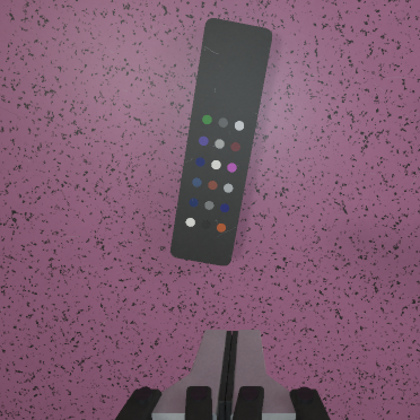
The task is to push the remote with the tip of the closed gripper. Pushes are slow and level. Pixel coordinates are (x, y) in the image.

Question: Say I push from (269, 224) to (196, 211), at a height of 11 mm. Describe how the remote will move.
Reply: It slides, and turns clockwise by about 25° (seen from above).

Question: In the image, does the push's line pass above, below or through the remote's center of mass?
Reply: Below it

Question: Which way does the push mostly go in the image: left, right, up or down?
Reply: left
